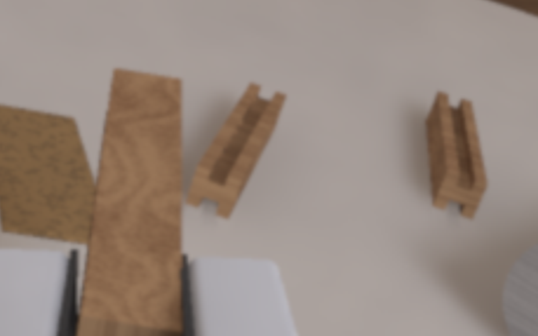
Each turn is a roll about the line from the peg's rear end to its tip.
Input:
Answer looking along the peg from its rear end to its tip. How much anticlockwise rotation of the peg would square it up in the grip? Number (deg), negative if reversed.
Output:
7.5

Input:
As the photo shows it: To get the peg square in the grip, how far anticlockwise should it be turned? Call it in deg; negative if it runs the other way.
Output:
7.5

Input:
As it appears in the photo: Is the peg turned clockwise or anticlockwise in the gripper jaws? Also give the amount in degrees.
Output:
7.5° clockwise

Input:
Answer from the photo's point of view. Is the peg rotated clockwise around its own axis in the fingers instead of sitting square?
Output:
Yes
